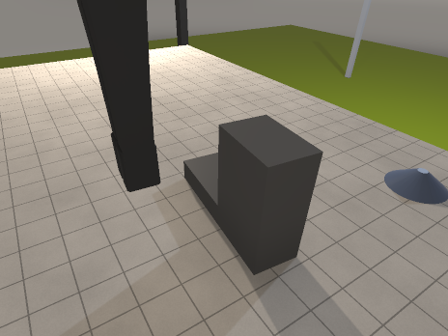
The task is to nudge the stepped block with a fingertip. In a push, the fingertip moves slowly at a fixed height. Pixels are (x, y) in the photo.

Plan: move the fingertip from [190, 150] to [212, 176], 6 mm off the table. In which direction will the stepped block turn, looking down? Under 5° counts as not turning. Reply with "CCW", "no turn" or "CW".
no turn
